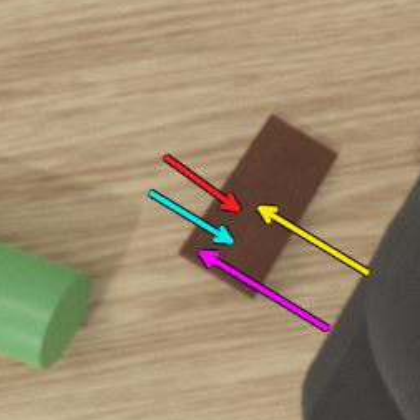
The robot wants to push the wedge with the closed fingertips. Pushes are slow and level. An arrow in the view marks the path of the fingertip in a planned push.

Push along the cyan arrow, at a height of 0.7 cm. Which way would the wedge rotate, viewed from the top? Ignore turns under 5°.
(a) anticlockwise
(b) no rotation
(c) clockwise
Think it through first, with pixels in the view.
The push goes from [151, 193] to [230, 240].
In the view, it goes mostly right.
The center of mass is at [252, 219].
The push's line passes below the center of mass.
Pushing right, below the center of mass, turns it counterclockwise.
Answer: a
